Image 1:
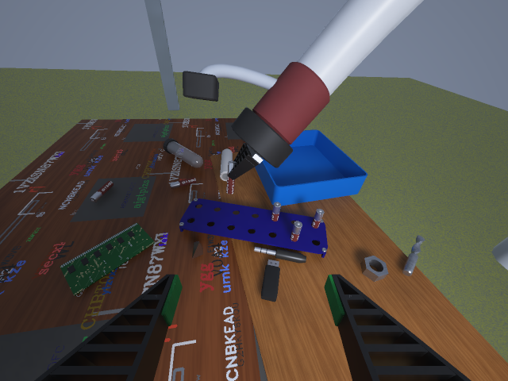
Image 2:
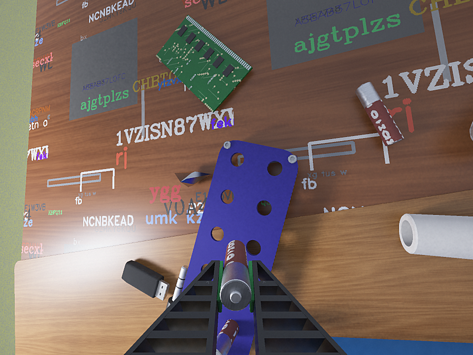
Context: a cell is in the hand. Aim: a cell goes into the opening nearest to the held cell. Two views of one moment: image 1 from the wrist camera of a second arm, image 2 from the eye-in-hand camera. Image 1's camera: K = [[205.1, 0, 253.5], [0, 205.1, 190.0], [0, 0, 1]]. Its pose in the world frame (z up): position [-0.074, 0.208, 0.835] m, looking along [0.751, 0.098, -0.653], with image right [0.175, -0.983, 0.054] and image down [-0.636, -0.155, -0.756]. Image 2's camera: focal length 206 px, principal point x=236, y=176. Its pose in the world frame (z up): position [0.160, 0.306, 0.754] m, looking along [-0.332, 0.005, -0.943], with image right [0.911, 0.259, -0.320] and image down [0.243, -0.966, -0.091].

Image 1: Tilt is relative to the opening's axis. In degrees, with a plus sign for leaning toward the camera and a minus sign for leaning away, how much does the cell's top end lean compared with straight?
-19°
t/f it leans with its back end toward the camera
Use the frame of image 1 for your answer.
false
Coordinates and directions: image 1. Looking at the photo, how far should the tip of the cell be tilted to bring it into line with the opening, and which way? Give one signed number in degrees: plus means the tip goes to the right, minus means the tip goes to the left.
5°
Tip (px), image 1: x=230, y=192
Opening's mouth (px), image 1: x=236, y=212
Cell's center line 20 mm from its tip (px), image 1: x=231, y=179
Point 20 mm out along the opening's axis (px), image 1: x=236, y=202
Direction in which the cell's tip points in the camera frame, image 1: [-0.11, 0.92, 0.37]
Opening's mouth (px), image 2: x=253, y=247
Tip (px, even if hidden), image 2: x=236, y=249
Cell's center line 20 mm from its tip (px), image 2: x=235, y=265
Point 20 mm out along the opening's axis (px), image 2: x=245, y=255
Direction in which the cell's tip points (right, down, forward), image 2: [0.00, 0.01, 1.00]
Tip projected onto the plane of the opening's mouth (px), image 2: x=253, y=236
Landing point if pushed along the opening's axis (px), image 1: x=230, y=212
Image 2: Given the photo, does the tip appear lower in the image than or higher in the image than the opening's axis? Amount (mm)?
Higher, 8.2 mm
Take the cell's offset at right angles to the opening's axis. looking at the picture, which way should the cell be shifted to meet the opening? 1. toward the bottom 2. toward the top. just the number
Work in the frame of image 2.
1
